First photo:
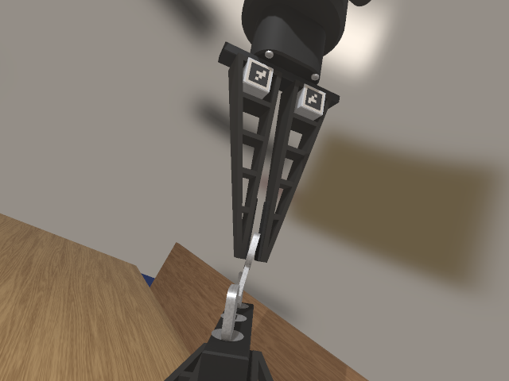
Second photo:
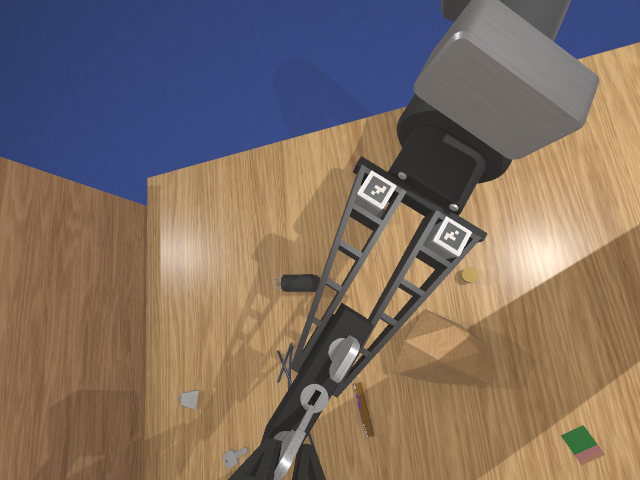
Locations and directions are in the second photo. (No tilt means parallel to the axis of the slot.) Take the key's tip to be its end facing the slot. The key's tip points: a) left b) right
b
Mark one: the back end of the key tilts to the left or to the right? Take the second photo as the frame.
left
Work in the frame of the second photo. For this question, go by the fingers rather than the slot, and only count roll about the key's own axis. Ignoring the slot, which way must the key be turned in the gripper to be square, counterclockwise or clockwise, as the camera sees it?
It must be turned counterclockwise in the gripper.
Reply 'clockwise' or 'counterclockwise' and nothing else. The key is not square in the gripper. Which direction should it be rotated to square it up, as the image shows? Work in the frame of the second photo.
counterclockwise
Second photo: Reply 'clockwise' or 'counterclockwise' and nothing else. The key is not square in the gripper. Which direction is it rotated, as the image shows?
clockwise
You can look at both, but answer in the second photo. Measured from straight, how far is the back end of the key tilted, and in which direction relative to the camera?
16°, away from the camera
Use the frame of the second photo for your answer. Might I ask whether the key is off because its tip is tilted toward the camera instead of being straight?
Yes
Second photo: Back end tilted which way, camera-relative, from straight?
Away from the camera.
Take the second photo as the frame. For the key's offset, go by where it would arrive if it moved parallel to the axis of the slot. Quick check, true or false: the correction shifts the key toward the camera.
True
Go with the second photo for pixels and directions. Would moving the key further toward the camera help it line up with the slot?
Yes
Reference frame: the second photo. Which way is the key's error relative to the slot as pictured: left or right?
Left
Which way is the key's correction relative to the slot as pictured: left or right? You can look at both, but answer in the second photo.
Right
